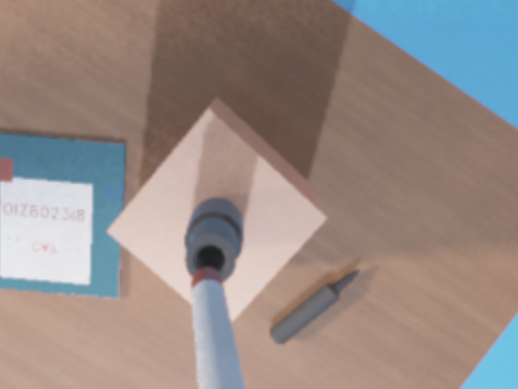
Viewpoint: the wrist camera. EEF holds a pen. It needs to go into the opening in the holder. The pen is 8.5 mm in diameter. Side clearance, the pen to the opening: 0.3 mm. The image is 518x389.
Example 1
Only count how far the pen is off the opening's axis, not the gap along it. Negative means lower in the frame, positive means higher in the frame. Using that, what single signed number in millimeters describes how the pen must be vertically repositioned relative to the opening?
-2.9 mm

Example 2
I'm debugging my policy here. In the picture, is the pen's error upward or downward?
Upward

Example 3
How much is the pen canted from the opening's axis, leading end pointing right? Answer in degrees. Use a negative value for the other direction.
-4

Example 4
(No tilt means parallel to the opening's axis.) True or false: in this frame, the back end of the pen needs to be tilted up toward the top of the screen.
True

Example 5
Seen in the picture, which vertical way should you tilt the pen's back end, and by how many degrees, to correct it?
Up, 2°
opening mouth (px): [210, 260]
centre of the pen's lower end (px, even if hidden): [206, 282]
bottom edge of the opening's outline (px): [210, 274]
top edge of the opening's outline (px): [210, 245]
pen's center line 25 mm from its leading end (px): [210, 309]
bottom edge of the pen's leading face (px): [206, 294]

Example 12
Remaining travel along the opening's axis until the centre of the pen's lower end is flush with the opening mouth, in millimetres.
Hard to tell when looking along the axis: probably 26 to 56 mm. A side view would help.
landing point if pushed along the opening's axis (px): [211, 250]
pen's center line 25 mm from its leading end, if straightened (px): [202, 306]
